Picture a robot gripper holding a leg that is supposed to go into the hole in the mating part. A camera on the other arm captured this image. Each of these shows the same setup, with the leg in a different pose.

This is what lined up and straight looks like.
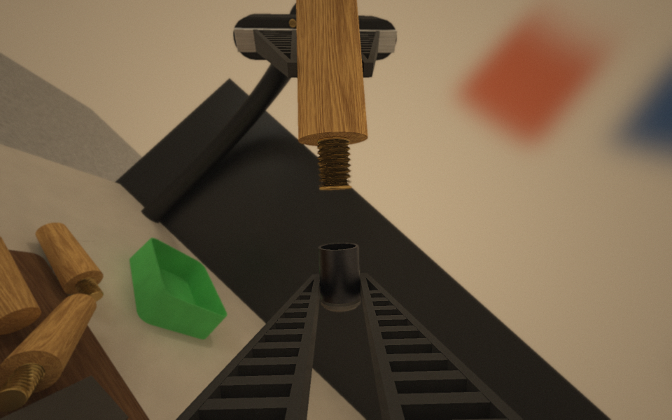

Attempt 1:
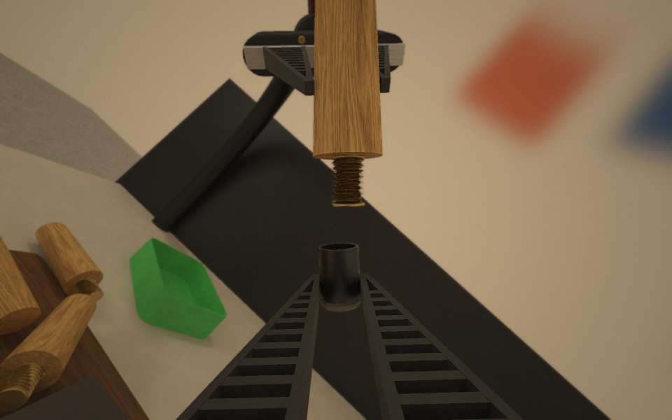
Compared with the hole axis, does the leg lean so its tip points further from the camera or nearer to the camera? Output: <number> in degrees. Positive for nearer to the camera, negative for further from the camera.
-2
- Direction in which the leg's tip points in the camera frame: [0.02, 1.00, 0.08]

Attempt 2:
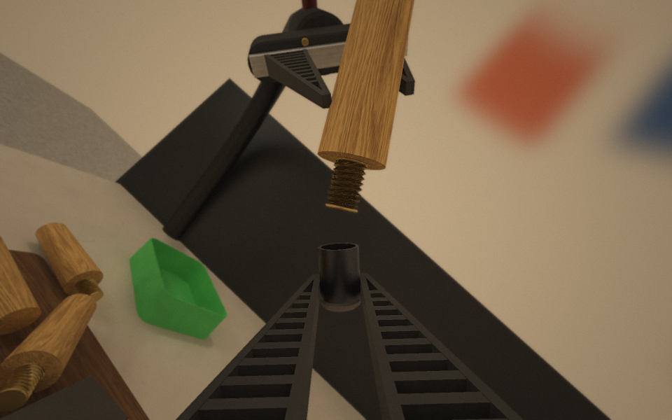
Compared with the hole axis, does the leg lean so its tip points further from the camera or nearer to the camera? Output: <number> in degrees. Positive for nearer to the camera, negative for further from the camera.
3
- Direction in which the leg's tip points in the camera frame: [-0.21, 0.98, 0.00]

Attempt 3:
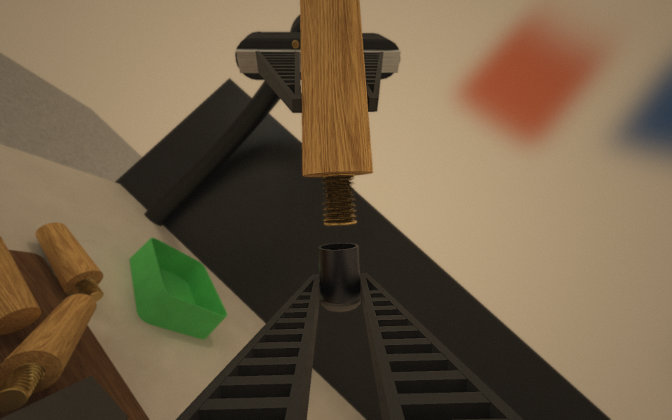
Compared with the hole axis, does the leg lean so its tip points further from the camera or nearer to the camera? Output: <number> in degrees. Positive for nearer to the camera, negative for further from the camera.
0
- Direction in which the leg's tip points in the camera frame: [0.05, 1.00, 0.05]

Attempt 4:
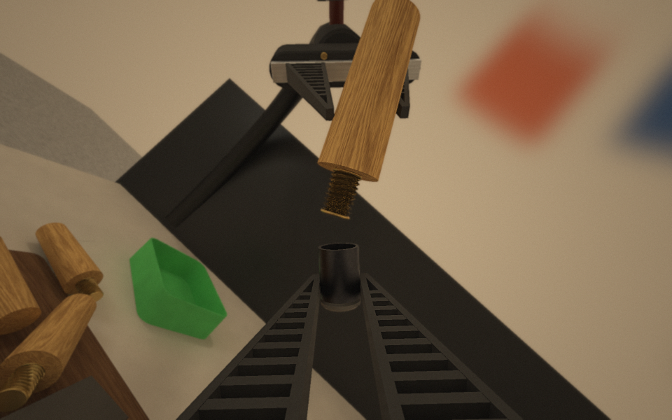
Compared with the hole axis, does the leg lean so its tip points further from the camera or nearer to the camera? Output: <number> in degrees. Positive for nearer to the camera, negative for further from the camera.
3
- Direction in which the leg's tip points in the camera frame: [-0.29, 0.96, 0.00]

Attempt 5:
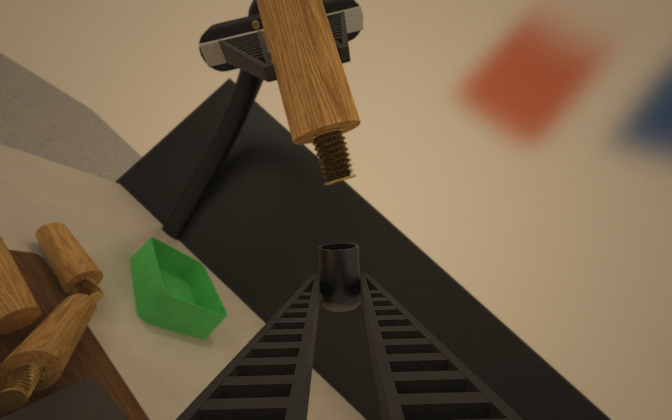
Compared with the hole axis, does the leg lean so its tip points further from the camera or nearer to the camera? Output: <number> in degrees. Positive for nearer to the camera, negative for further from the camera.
-2
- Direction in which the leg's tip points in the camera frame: [0.28, 0.96, 0.08]

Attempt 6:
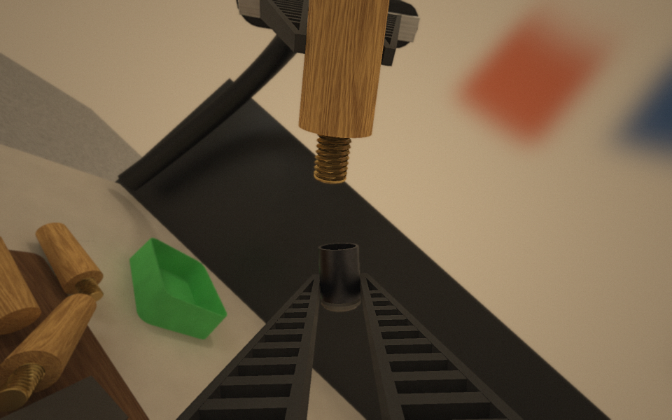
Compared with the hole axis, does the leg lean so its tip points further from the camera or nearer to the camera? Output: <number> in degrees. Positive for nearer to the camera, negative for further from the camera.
-24
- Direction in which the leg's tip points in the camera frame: [-0.11, 0.89, 0.45]

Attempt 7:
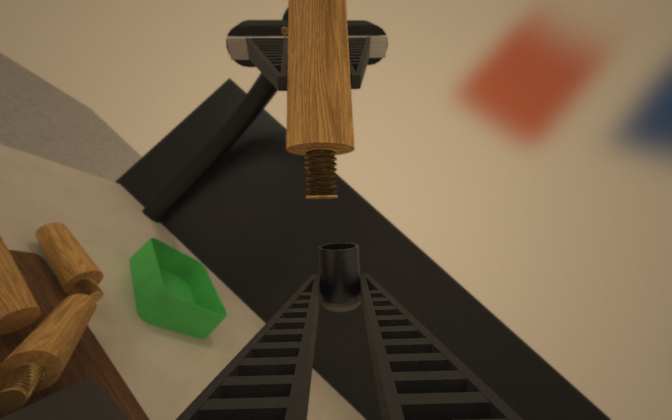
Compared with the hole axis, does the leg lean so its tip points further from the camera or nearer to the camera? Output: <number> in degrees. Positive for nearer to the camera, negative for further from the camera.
2
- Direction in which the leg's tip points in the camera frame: [0.02, 1.00, 0.02]
